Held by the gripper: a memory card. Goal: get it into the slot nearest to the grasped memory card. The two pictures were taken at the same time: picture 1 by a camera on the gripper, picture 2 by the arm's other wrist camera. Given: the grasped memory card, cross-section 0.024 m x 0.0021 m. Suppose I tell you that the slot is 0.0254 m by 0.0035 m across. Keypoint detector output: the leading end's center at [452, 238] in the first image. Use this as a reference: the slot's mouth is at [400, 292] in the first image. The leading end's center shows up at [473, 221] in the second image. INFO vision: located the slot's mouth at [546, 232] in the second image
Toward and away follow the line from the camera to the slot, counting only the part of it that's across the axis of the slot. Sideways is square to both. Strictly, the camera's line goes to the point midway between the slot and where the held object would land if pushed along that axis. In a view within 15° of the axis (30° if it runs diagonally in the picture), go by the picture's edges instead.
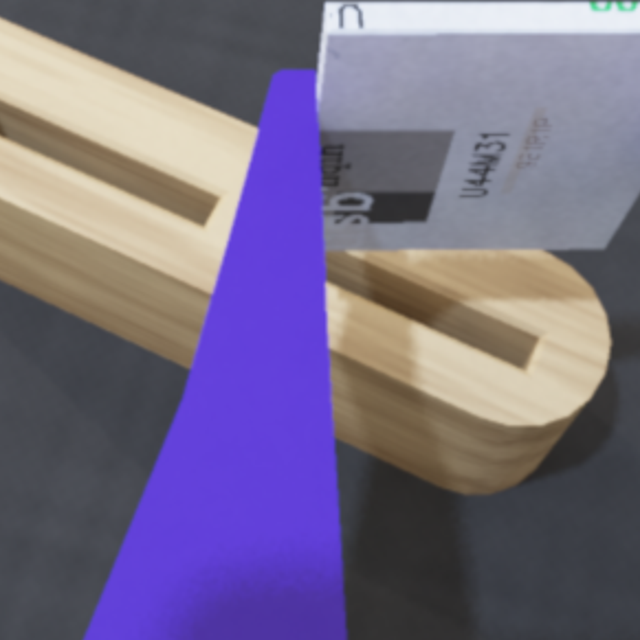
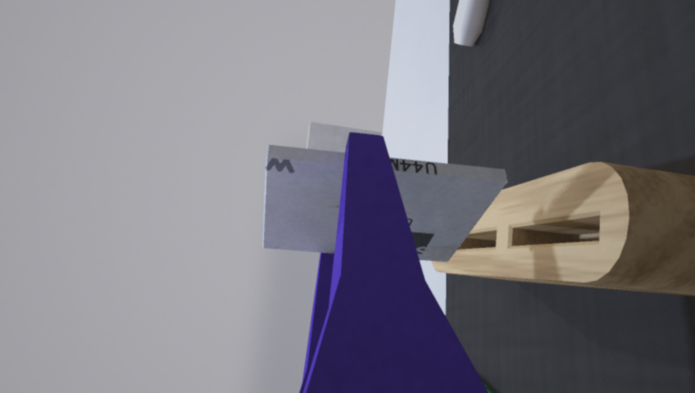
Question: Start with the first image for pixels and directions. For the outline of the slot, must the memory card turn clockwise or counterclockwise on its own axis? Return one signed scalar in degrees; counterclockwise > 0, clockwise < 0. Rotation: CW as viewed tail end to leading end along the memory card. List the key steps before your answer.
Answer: Across its leading end, its midline runs from [301, 239] to [601, 238]
Matched to the slot, that would run from [315, 179] to [595, 300]
So it's rolled about 26° counterclockwise
So: -26

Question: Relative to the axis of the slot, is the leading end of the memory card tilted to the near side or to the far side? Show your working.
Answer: Leading end at [452, 238]
30 mm back along its center line: [526, 34]
If it were straight, that would be at [533, 20]
The difference has a component of 15.0 px to the near side
At about 13.47 px/mm, that's 15.0 / 13.47 = 1.1 mm
Its tail end leans asin(1.1 / 30) = 2° that way, so its leading end points to the far side
So: far side

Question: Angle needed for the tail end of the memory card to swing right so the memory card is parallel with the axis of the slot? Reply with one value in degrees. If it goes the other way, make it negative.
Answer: 0

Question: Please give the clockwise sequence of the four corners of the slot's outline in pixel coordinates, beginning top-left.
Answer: [280, 220], [541, 335], [528, 369], [263, 251]

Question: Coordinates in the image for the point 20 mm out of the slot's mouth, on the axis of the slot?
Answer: [434, 188]

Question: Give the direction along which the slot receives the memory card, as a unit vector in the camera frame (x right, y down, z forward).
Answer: [-0.03, 0.49, 0.87]

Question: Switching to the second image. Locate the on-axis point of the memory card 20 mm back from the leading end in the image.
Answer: [345, 210]

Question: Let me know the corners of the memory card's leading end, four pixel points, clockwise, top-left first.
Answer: [505, 169], [508, 182], [448, 262], [447, 251]

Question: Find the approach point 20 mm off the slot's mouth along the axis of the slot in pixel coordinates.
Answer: [428, 217]

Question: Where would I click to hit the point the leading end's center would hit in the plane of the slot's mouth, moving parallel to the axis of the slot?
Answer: [555, 232]

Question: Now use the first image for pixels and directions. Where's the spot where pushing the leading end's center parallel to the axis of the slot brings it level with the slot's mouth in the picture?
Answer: [427, 305]
